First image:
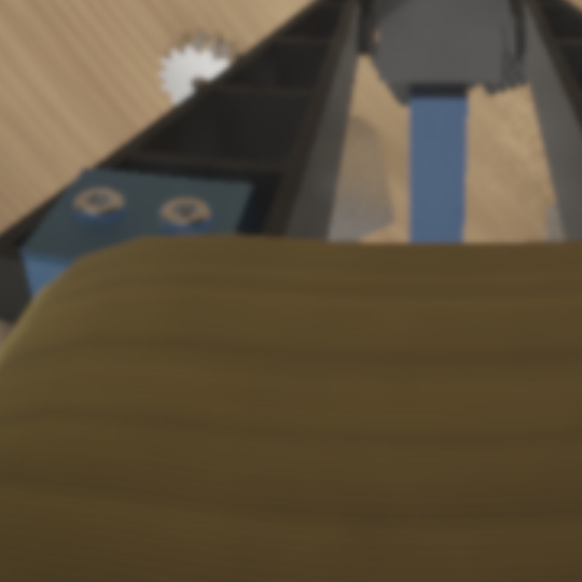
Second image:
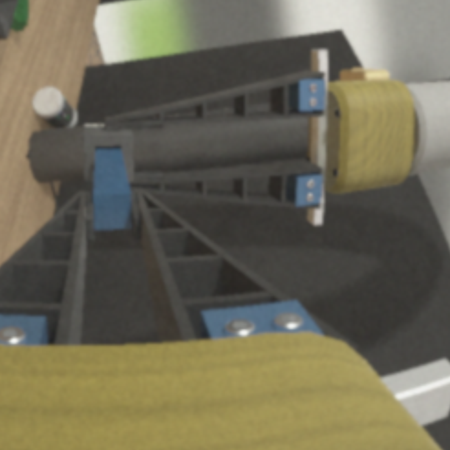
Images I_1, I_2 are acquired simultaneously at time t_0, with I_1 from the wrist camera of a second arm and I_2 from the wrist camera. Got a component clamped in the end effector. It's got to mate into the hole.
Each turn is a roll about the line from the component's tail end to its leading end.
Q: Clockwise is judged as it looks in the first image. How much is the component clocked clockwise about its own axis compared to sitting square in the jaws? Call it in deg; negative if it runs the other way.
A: 0

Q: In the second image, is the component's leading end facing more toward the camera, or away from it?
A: Away

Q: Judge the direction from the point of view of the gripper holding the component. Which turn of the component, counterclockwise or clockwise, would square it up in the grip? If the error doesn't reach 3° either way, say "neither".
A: neither

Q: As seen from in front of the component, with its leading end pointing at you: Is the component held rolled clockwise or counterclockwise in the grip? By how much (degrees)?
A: 0°
